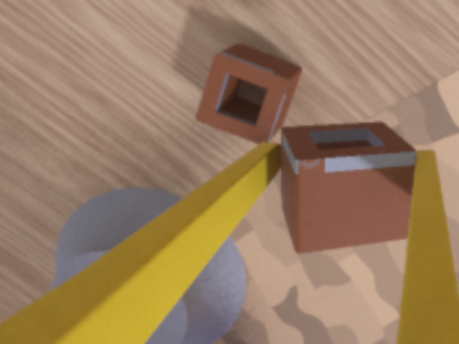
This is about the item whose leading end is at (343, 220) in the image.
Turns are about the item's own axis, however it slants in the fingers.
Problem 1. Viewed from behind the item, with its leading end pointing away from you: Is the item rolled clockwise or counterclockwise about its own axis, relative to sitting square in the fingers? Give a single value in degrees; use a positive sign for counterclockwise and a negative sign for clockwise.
22
